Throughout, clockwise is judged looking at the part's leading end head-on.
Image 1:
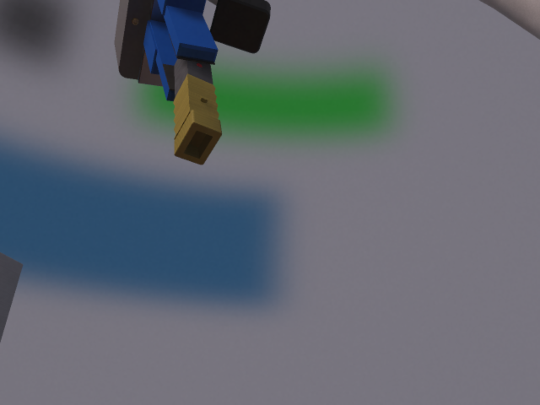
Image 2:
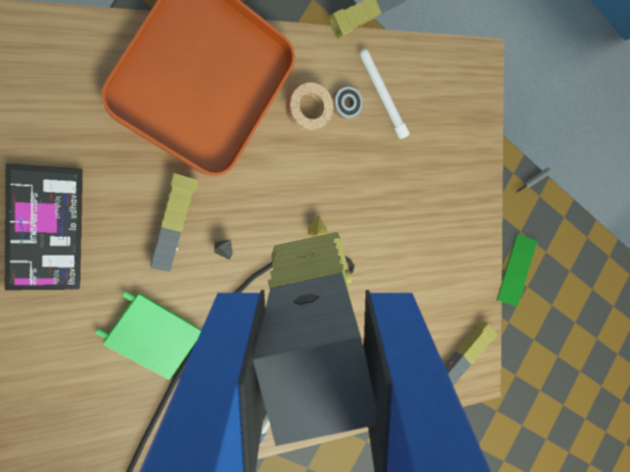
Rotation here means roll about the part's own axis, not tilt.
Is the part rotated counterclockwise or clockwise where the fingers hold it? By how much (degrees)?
Clockwise, 12 degrees
